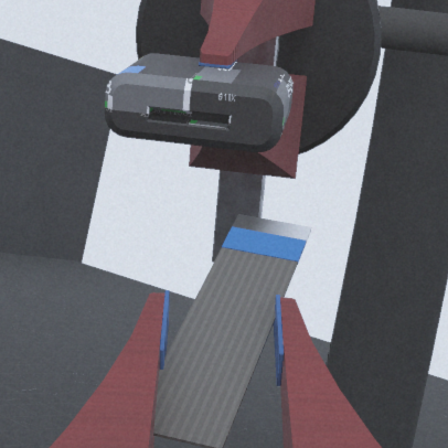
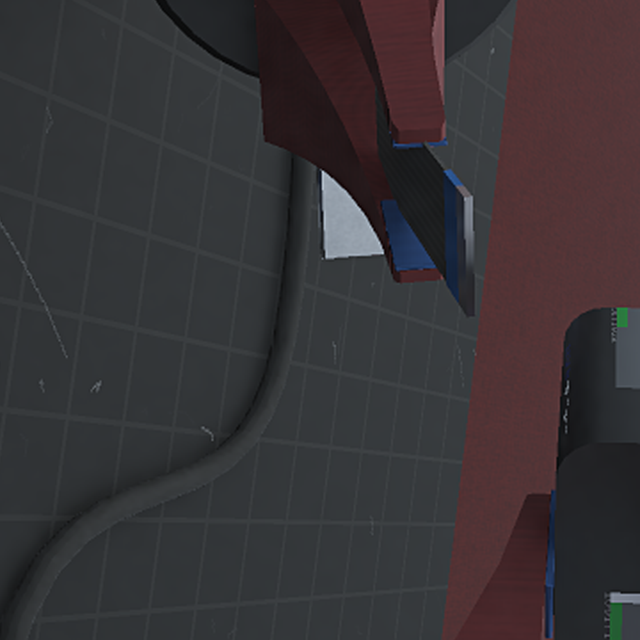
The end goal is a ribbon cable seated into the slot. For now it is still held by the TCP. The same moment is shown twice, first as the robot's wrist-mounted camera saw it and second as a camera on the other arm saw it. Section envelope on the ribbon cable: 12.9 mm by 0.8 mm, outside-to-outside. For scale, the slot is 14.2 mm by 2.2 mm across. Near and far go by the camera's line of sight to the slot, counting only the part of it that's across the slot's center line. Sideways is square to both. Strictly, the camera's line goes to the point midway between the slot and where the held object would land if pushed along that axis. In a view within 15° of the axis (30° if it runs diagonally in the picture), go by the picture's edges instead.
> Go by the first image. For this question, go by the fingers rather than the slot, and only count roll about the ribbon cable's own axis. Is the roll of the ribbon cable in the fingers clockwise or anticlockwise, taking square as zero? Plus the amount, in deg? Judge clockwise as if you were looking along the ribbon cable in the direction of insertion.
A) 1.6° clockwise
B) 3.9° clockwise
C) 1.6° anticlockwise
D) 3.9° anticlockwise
C

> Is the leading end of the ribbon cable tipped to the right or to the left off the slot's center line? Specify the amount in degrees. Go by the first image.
1.4° right

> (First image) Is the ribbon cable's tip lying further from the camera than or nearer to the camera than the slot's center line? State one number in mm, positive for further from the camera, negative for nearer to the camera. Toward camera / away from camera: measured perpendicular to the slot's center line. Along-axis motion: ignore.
+7.8

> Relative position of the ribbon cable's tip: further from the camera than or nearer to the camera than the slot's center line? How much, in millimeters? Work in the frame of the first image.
7.8 mm further

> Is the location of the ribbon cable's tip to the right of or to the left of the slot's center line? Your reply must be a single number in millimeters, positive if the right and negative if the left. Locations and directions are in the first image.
+21.5

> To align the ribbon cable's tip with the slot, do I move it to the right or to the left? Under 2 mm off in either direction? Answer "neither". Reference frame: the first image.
left

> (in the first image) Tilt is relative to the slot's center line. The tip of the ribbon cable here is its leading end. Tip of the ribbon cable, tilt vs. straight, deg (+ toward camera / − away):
19.4°

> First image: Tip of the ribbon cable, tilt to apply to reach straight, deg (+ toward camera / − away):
-19.4°
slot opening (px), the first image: [188, 118]
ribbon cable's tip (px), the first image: [274, 222]
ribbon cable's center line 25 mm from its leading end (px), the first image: [233, 311]
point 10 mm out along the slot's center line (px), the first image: [178, 130]
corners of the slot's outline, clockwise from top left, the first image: [148, 107], [229, 116], [228, 128], [148, 119]
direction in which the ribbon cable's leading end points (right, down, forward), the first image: [0.28, -0.54, 0.79]
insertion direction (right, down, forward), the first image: [0.12, -0.29, 0.95]
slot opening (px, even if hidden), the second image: [612, 437]
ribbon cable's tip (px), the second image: [469, 257]
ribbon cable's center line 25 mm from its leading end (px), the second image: [420, 189]
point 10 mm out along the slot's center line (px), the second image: [612, 386]
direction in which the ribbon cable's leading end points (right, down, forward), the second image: [0.31, 0.36, -0.88]
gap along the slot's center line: 6.4 mm
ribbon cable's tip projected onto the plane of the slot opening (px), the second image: [464, 287]
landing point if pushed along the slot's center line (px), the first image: [277, 211]

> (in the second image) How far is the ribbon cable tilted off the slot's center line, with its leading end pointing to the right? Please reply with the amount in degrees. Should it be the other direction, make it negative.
+17.0
